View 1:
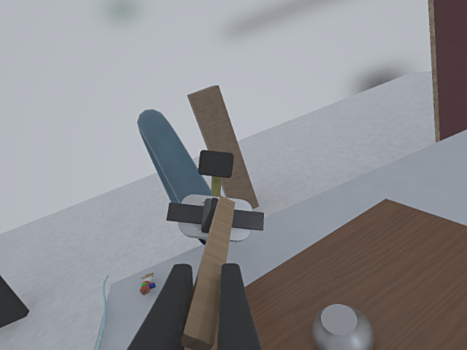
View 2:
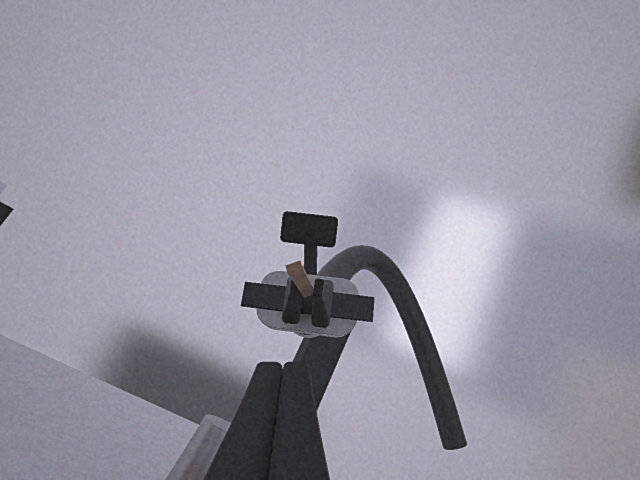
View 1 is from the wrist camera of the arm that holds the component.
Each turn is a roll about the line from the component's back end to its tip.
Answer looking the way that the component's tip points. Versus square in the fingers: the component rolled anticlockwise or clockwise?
clockwise
